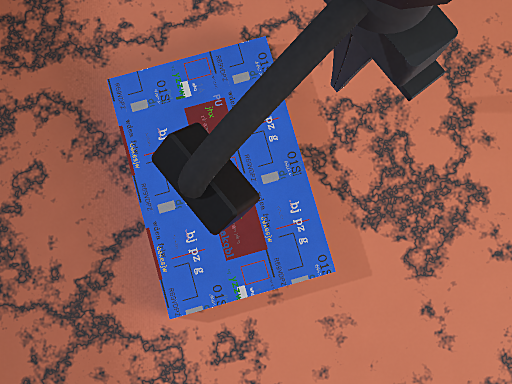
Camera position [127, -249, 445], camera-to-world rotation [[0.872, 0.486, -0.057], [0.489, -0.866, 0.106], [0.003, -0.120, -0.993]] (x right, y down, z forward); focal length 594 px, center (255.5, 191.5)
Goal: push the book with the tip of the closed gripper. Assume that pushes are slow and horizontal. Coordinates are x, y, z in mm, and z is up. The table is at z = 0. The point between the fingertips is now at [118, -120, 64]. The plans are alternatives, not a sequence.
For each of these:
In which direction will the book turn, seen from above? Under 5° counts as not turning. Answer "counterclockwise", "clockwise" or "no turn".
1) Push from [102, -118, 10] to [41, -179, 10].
counterclockwise
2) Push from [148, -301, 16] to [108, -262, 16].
no turn
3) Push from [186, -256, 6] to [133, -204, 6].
counterclockwise
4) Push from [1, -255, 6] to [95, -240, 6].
counterclockwise
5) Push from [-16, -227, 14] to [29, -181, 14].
clockwise
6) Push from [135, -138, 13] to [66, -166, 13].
counterclockwise
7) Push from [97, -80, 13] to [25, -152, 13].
counterclockwise
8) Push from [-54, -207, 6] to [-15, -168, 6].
clockwise
